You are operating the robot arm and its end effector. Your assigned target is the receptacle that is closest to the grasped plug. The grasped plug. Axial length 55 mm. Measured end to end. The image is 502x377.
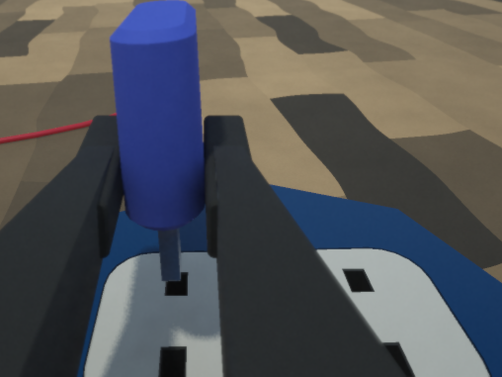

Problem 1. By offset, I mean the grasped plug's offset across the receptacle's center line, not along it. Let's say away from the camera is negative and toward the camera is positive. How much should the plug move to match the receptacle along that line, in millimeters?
+8.1 mm
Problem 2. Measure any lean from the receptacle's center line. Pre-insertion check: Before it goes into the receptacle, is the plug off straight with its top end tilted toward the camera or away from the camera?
Its top end is tilted 2° away from the camera.
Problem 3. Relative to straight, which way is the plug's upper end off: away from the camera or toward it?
Its upper end is off away from the camera.
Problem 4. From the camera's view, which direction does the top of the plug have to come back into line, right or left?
Right
